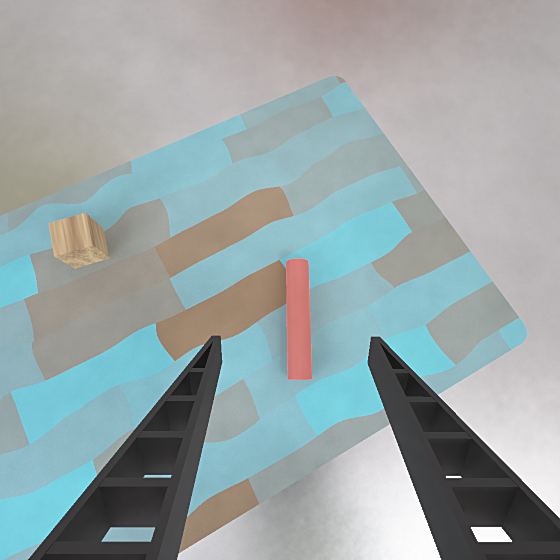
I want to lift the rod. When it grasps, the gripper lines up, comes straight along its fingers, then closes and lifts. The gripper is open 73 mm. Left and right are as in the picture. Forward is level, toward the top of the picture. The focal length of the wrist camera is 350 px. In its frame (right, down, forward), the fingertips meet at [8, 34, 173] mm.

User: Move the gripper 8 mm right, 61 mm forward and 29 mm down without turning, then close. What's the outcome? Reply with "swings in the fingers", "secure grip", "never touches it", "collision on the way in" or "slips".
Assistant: never touches it

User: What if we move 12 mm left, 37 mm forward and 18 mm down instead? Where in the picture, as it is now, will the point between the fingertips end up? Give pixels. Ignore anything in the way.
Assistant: [272, 287]

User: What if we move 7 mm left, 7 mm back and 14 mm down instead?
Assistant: [281, 366]

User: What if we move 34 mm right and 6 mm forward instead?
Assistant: [362, 337]

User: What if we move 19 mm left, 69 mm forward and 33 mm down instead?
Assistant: [261, 244]

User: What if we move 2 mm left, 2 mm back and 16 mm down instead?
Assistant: [291, 356]

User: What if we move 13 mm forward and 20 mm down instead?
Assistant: [293, 329]

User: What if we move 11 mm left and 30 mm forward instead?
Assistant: [272, 290]
